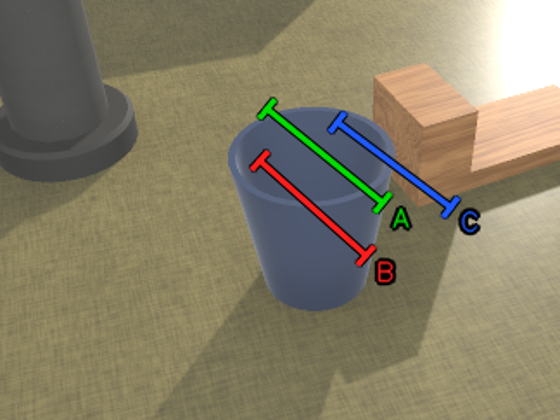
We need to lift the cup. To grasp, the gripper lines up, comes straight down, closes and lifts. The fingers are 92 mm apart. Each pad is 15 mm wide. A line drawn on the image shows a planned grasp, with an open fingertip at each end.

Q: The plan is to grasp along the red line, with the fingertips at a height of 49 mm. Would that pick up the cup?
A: Yes.
